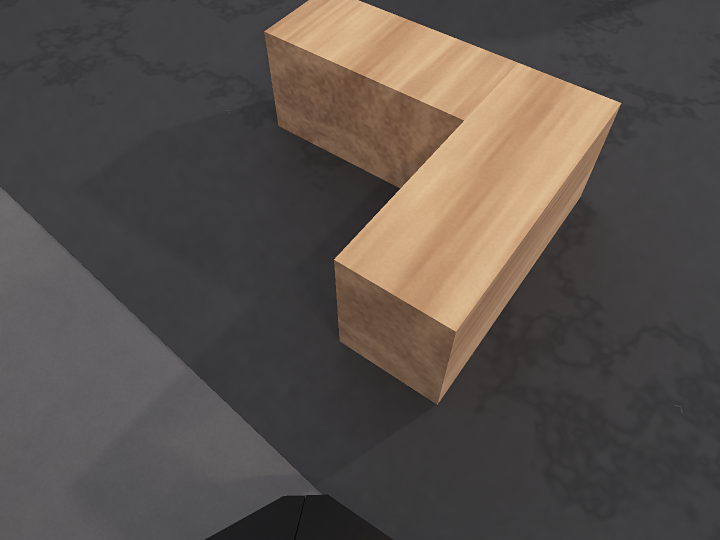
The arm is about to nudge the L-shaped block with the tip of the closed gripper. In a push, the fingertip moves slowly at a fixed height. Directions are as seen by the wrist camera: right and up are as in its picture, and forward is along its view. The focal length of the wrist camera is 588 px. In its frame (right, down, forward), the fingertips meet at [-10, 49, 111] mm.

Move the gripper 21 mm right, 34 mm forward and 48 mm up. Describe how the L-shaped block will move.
It slides along with almost no turn.
